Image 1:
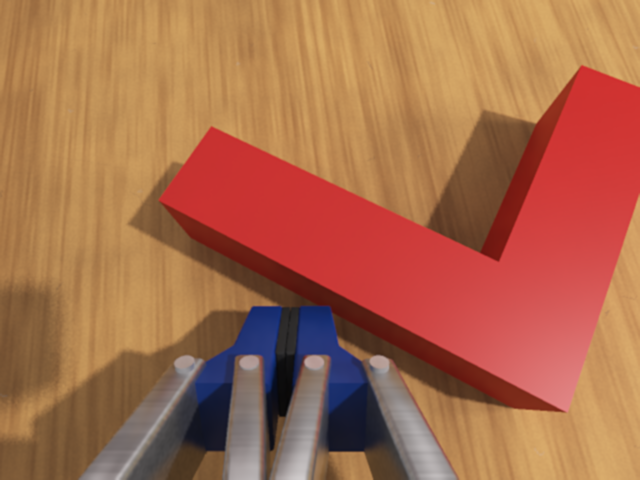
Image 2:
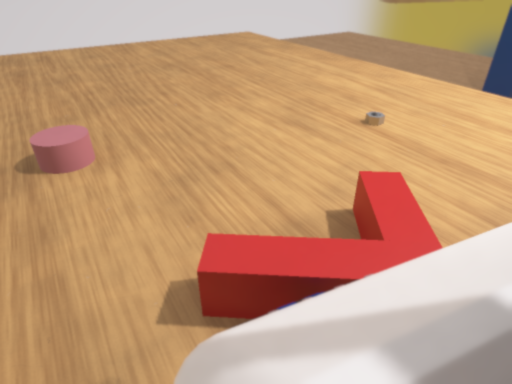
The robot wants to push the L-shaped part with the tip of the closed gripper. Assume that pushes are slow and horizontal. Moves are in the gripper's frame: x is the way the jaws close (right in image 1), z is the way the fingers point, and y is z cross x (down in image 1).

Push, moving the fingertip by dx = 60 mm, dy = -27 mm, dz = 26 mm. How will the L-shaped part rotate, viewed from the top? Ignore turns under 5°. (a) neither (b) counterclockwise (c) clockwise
a

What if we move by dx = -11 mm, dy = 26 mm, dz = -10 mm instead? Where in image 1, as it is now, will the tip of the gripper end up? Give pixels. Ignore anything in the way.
(256, 427)
